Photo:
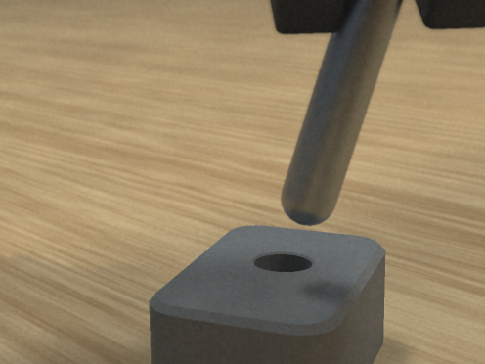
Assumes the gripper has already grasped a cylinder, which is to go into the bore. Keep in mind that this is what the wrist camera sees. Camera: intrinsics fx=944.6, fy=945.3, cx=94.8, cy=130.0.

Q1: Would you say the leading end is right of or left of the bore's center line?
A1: right
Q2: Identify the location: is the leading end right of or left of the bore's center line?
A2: right
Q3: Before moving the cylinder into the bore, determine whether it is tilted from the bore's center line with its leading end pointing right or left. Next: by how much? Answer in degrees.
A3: 17° left
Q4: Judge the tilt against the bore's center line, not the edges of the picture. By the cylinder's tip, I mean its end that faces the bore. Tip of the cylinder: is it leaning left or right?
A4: Left.
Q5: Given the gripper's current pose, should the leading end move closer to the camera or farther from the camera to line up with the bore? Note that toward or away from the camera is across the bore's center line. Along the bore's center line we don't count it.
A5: farther
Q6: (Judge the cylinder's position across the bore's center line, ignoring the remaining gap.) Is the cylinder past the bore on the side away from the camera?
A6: No
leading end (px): [300, 223]
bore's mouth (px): [282, 261]
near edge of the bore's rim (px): [282, 271]
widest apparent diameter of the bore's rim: 58 px
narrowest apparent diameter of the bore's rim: 19 px
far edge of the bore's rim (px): [283, 252]
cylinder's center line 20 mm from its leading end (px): [341, 95]
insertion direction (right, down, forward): [0.04, 0.98, 0.19]
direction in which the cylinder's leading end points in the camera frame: [-0.25, 0.94, 0.22]
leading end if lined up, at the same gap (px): [282, 205]
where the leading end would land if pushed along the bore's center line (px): [300, 282]
